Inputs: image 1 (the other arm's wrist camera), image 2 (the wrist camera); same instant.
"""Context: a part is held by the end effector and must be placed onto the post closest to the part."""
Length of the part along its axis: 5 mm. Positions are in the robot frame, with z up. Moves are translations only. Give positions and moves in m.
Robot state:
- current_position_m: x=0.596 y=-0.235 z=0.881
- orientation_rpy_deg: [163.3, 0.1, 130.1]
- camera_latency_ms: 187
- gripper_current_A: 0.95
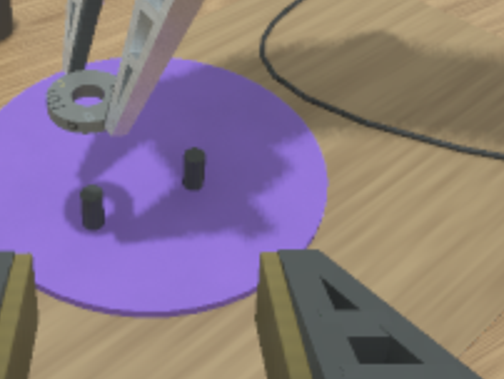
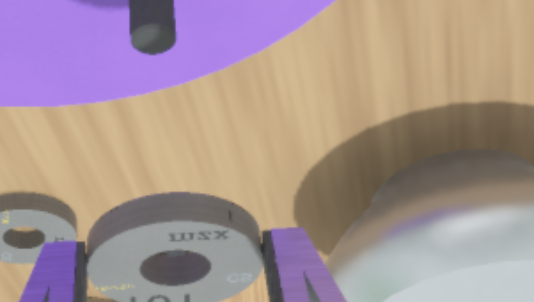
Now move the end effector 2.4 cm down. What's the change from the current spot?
x=0.000 y=0.000 z=-0.024
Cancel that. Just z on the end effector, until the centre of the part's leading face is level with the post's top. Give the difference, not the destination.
x=0.000 y=0.000 z=-0.041
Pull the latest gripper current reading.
0.95 A
